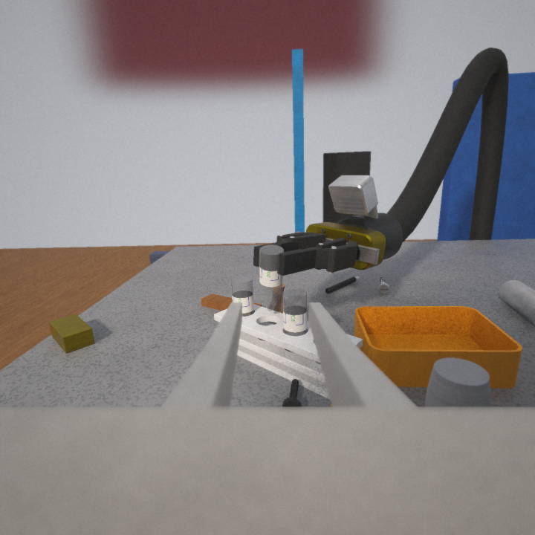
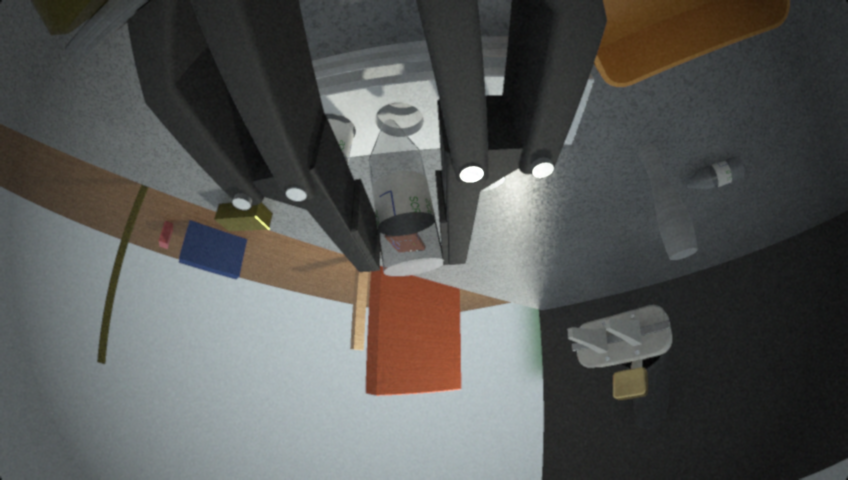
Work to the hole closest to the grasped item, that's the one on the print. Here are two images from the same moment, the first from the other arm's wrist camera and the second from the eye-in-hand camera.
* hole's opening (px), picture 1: (267, 320)
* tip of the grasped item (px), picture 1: (270, 309)
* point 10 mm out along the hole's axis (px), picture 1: (267, 311)
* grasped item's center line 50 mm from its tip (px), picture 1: (271, 265)
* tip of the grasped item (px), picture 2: (389, 123)
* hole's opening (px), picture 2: (399, 120)
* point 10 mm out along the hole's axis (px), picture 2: (398, 135)
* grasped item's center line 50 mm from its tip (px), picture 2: (406, 226)
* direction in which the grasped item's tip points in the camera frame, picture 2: [-0.18, -0.93, 0.31]
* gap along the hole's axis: 8.3 mm
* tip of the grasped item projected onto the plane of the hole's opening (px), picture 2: (390, 110)
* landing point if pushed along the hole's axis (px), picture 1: (270, 317)
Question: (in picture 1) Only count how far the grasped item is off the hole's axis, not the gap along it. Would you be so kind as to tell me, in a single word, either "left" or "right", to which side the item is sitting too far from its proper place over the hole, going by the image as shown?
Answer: right
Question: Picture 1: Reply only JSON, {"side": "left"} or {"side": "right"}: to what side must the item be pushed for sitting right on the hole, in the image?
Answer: {"side": "left"}
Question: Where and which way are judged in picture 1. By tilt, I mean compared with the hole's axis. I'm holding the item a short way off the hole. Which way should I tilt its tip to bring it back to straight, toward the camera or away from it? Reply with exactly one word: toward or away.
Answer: toward
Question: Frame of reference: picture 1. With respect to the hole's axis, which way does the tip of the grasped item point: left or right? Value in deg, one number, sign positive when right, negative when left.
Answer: -3
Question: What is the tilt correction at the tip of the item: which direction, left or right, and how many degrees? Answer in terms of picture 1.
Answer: Right, 3°
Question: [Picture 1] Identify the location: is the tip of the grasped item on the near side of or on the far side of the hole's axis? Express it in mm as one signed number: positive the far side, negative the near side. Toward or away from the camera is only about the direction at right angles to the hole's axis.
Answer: 7.0
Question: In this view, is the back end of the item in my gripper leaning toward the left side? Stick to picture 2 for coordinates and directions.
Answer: No
